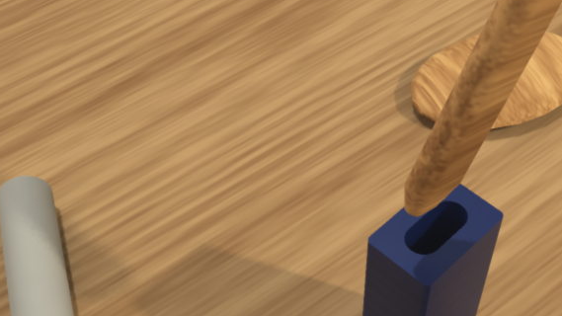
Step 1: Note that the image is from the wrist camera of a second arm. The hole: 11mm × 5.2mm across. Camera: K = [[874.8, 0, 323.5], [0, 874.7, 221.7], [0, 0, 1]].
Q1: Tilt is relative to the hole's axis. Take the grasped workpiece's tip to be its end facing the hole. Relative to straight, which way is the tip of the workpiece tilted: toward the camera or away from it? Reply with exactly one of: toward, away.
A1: toward

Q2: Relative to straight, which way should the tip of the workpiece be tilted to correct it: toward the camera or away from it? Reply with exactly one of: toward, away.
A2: away

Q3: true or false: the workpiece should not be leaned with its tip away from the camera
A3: false

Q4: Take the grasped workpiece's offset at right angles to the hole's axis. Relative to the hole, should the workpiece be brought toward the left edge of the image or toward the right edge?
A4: It should be brought toward the right edge.

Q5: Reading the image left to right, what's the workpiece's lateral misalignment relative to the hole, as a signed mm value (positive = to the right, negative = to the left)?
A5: -2 mm

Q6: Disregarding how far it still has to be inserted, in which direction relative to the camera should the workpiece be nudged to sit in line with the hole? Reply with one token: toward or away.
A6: away

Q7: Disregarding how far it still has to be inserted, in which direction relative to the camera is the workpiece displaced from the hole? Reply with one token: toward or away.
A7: toward

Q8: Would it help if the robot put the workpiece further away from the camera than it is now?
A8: Yes

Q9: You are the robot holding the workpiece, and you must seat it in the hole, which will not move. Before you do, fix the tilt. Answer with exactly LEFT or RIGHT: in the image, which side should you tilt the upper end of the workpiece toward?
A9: LEFT

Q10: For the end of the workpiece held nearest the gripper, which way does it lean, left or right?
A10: right
